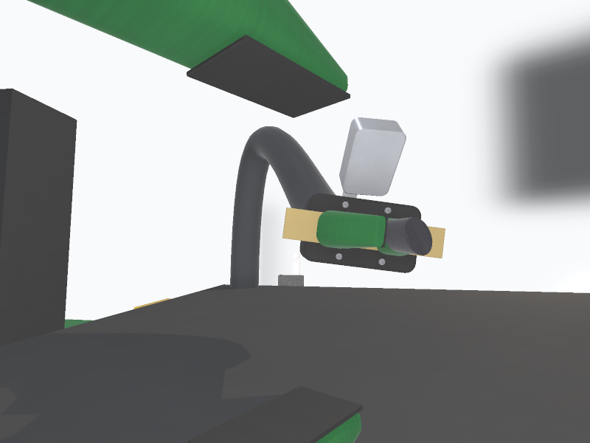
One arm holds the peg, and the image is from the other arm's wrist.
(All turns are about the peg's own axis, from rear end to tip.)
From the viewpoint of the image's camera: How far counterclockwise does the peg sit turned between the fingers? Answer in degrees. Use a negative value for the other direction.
30
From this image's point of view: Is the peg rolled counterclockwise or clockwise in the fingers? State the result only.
Counterclockwise
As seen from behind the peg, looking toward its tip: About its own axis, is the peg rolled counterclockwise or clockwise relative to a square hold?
Clockwise
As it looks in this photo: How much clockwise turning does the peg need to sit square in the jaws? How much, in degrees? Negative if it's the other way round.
30
